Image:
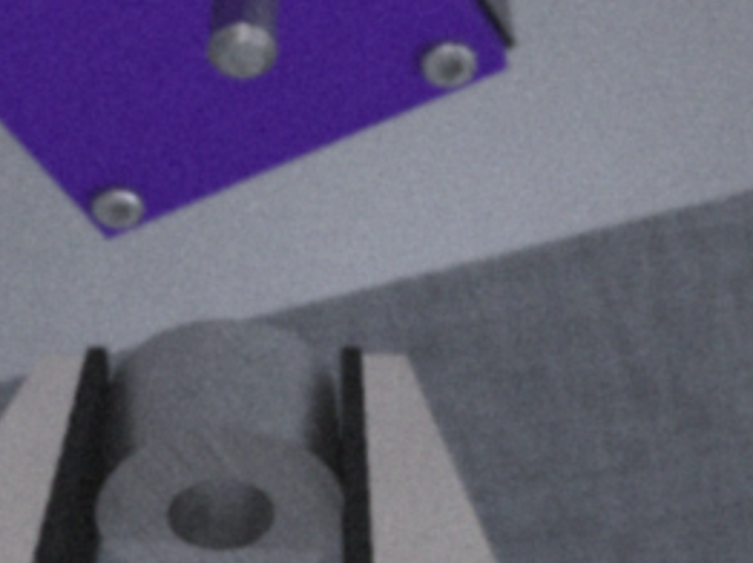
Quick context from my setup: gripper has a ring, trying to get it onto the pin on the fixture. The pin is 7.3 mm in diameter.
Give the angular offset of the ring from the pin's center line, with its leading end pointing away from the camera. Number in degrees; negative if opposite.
4

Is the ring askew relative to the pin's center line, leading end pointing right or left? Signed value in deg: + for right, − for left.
-2

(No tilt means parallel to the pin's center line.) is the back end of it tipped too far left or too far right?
right

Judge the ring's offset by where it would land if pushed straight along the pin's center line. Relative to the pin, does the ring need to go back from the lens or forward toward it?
Forward toward the lens, 0.6 mm.

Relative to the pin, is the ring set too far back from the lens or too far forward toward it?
Too far back from the lens, 0.6 mm.

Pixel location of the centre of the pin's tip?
(241, 59)

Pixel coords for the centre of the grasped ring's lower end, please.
(222, 400)

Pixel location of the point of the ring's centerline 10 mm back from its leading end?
(221, 502)

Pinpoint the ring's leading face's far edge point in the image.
(217, 478)

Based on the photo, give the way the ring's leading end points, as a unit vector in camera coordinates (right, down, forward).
[-0.04, -0.50, 0.87]

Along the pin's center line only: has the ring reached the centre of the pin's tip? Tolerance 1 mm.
no

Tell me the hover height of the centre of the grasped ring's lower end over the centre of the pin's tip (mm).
42.6

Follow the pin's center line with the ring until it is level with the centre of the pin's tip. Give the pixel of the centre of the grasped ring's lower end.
(241, 63)

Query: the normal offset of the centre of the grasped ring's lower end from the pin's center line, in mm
0.6
